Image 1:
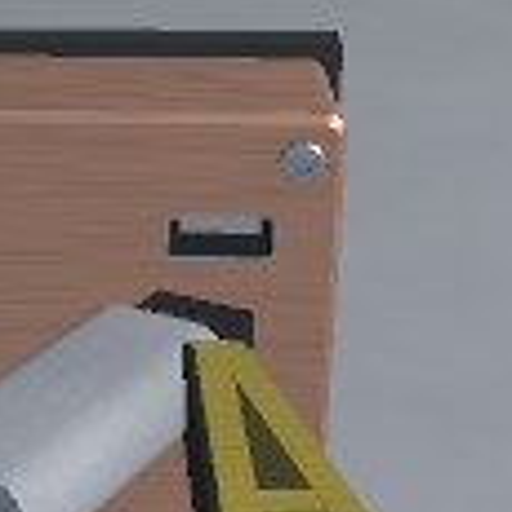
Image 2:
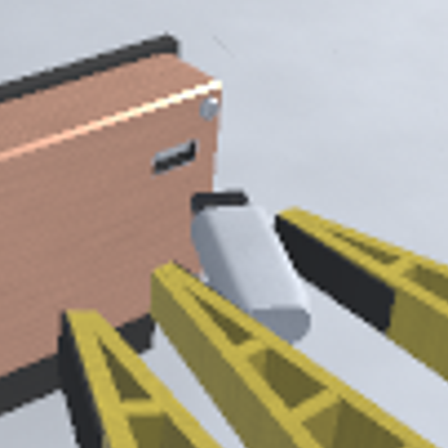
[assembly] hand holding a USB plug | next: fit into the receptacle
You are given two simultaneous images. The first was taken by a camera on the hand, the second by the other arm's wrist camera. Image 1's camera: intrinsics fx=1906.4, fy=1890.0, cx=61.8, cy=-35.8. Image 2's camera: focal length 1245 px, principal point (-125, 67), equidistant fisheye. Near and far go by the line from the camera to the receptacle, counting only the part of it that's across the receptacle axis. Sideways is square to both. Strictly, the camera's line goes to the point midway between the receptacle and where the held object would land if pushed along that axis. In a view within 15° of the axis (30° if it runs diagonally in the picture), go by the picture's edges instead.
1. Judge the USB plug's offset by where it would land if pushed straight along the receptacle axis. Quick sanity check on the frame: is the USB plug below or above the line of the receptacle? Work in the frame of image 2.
Below

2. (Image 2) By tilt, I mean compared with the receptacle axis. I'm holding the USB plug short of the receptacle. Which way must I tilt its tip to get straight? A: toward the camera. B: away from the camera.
A

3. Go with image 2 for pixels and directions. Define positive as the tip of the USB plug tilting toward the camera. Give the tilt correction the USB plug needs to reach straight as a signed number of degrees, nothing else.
27

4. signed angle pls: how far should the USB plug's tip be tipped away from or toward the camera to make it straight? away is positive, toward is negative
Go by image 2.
-27°

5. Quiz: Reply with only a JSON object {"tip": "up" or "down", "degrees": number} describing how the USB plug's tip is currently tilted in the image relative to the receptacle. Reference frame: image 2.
{"tip": "up", "degrees": 15}

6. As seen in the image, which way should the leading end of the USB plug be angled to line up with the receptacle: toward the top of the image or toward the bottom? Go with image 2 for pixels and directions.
bottom

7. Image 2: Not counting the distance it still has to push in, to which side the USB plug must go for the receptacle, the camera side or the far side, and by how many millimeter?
To the far side, 2.2 mm.
